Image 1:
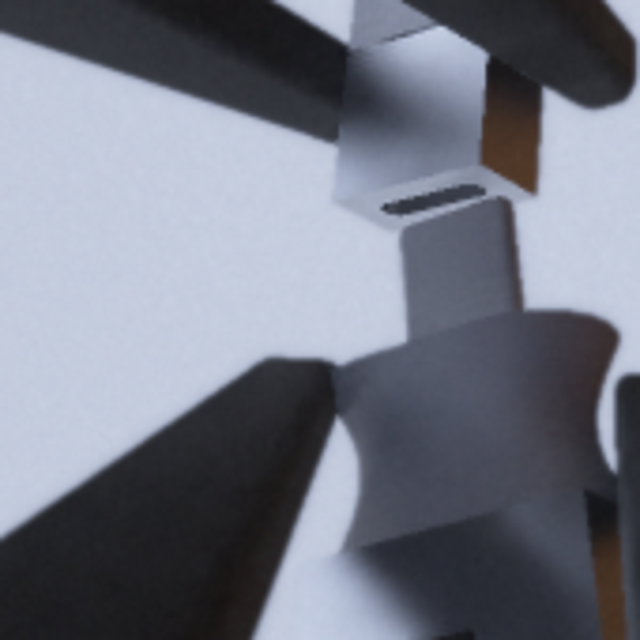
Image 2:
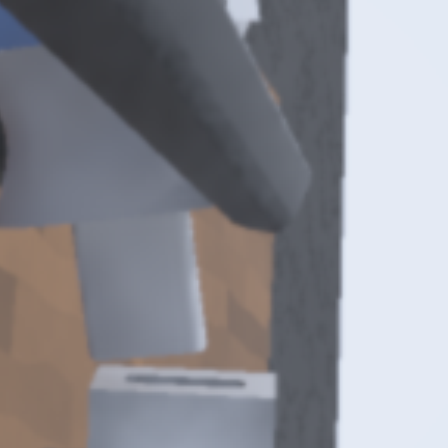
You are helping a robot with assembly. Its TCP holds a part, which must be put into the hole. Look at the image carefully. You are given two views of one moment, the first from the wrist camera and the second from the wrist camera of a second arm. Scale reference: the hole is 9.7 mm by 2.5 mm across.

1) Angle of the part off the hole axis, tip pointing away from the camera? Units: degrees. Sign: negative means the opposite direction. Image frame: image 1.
4

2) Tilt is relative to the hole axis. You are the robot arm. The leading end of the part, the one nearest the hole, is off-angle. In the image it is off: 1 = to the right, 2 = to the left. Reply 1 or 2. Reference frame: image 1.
2

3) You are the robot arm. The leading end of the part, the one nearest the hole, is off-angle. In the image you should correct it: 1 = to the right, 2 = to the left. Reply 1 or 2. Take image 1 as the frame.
1

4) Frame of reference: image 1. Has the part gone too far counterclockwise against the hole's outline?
No

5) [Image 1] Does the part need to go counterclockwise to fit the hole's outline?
Yes

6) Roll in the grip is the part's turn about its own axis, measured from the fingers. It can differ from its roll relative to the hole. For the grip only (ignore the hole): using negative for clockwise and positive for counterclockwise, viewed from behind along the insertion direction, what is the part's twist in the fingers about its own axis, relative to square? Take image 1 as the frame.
29°

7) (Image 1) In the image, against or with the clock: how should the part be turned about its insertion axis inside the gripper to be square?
with the clock

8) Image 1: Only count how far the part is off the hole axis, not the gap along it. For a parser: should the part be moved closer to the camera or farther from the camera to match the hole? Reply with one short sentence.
It should be moved farther from the camera.

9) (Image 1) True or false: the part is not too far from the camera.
True
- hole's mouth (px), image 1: (433, 200)
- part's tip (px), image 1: (455, 217)
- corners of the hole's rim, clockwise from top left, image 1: (374, 206), (473, 181), (493, 193), (395, 217)
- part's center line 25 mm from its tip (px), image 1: (487, 555)
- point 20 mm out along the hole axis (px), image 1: (410, 463)
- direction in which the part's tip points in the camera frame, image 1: [-0.09, -0.86, 0.50]
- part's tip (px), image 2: (148, 354)
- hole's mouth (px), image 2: (184, 381)
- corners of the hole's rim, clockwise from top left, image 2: (125, 374), (245, 380), (245, 388), (122, 382)
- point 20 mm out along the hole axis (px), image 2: (194, 128)
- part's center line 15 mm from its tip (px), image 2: (122, 164)
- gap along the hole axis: 2 mm
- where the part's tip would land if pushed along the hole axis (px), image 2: (147, 381)
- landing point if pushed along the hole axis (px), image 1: (457, 189)
